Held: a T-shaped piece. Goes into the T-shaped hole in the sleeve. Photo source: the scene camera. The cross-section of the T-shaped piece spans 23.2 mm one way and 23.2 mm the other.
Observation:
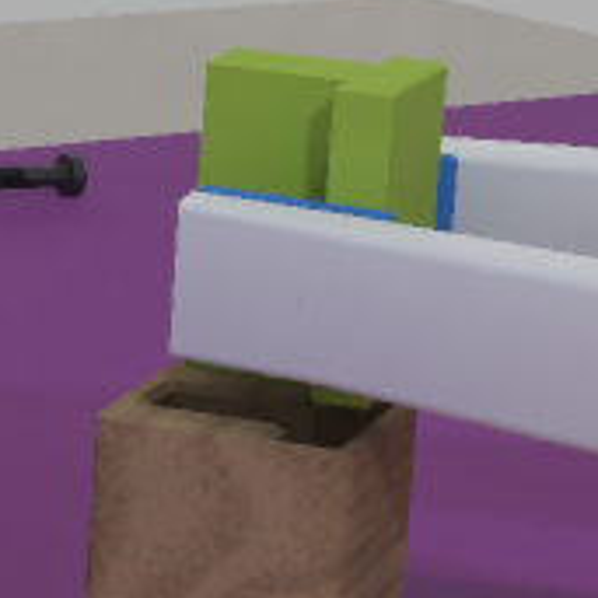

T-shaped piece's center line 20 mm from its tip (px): (309,200)
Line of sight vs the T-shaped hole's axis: 76°
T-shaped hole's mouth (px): (260,407)
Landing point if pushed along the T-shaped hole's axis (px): (294,397)
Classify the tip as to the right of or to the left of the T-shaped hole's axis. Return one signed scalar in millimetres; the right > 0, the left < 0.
+4
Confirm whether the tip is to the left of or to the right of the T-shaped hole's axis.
Right
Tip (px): (296,374)
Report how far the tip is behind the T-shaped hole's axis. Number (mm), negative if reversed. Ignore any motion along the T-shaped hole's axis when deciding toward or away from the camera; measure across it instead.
+6
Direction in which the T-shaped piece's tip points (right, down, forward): [-0.06, 0.98, 0.18]
